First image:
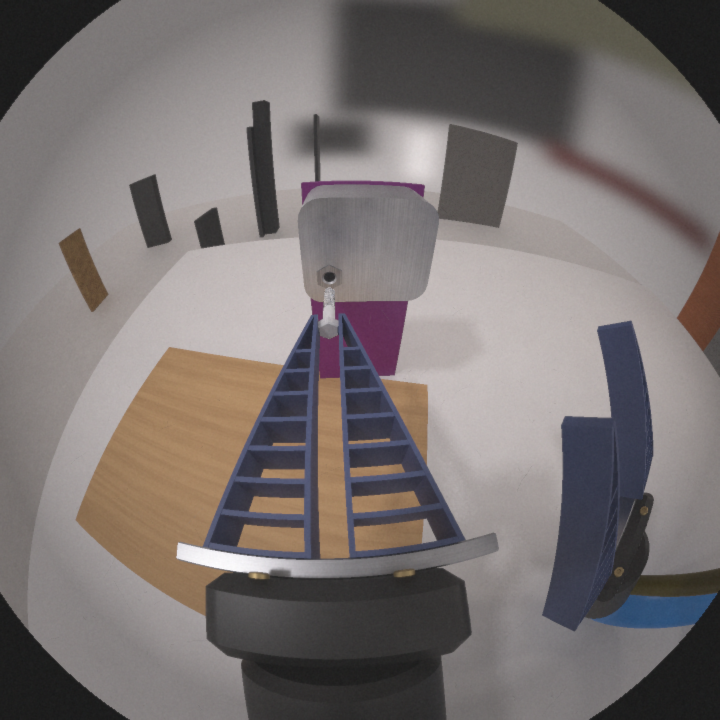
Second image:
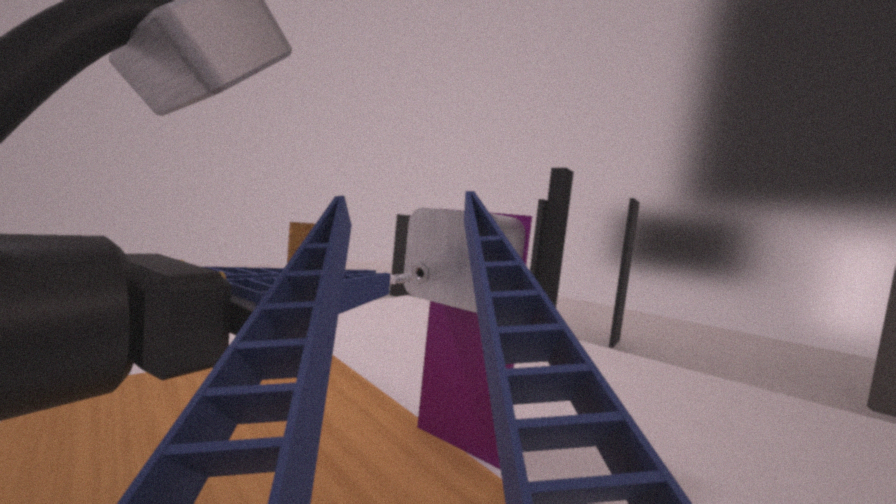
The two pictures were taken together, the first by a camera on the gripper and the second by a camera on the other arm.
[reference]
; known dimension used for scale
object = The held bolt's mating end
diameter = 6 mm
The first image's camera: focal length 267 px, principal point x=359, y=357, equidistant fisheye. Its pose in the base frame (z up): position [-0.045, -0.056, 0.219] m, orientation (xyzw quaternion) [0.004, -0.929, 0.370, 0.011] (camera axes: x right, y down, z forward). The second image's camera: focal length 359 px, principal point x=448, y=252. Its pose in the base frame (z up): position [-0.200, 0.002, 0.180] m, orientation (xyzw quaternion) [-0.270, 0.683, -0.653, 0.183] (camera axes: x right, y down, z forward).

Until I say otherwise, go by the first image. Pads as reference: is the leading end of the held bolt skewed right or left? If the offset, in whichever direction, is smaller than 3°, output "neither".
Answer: neither

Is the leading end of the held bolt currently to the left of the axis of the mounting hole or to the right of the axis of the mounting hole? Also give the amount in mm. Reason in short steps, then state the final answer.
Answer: Leading end at x=329, y=291, mounting hole at x=329, y=278
Gap along the axis ≈ 11.1 mm
Pushed straight in, it lands at x=329, y=281
Its miss has a component of 0.5 px right
Scale that way ≈ 1.72 px/mm
Offset = 0.5 / 1.72 = 0.3 mm
Final answer: Right, 0.3 mm

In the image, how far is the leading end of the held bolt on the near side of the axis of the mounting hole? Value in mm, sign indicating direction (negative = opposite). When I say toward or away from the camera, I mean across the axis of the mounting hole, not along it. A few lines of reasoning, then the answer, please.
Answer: The first image: leading end at x=329, y=291, mounting hole at x=329, y=278
The second image: leading end at x=409, y=277, mounting hole at x=419, y=273
Let g be the gap along the axis, d the offset away from the first image's camera, and s the offset to the right in the first image
s ≈ 0.3 mm
In the first image it looks 7.6 mm out along the axis: 0.49 g + 0.87 d = 7.6
In the second image it looks 2.4 mm across the axis (down is positive): 0.95 d + 0.3 s = 2.4
Solving: g = 11.2 mm, d = 2.4 mm
Final answer: -2.4

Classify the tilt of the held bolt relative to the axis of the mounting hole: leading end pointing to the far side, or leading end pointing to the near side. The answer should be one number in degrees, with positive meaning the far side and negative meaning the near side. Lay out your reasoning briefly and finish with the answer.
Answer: If it were straight, the held bolt would be seen about 33° from end-on
It's seen about 32° from end-on
Its tail end leans 33 - 32 = 1° to the near side, so its leading end points to the far side
Final answer: 1
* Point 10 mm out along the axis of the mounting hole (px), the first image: x=329, y=287
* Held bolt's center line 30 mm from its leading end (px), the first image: x=328, y=326
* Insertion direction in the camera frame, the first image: [-0.07, -0.73, 0.68]
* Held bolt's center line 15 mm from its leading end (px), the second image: x=394, y=279
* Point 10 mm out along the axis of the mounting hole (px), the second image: x=410, y=274
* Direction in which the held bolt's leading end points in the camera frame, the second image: [0.55, -0.01, 0.84]
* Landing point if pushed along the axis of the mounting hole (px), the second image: x=419, y=276
